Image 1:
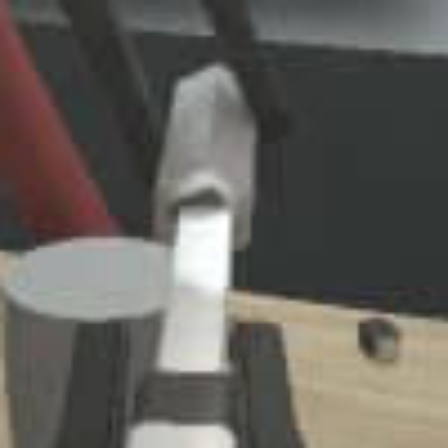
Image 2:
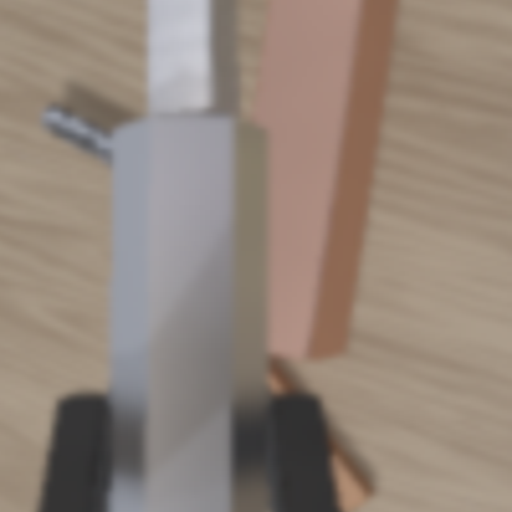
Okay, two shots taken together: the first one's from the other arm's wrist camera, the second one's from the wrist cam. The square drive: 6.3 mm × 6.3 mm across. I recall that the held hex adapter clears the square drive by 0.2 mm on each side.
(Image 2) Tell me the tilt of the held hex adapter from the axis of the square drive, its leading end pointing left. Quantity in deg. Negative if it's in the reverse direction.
-0.4

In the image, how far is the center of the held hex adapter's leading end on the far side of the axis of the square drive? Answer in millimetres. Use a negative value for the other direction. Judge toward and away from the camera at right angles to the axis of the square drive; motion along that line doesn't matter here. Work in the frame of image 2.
-1.4

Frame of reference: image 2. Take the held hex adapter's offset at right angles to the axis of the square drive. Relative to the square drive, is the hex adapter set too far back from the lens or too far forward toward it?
Too far forward toward the lens, 1.4 mm.

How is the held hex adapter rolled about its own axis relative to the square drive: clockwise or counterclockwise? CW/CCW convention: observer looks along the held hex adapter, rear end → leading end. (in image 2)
clockwise
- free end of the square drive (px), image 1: [205, 231]
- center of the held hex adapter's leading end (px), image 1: [202, 217]
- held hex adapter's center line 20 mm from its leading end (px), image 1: [210, 153]
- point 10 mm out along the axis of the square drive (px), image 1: [209, 197]
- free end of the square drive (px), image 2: [194, 117]
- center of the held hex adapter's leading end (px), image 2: [191, 127]
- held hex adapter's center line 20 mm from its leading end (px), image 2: [189, 356]
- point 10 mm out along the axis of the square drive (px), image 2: [194, 229]
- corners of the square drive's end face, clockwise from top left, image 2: [145, 114], [210, 107], [241, 120], [179, 126]
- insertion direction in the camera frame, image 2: [0.00, -0.97, 0.24]
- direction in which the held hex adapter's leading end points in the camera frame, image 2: [0.01, -0.97, 0.25]
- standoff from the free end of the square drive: 1.1 mm
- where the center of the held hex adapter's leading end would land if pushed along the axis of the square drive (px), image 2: [191, 114]
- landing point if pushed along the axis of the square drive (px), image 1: [202, 221]

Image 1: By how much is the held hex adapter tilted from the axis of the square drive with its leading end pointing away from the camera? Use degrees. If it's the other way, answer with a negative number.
0.5
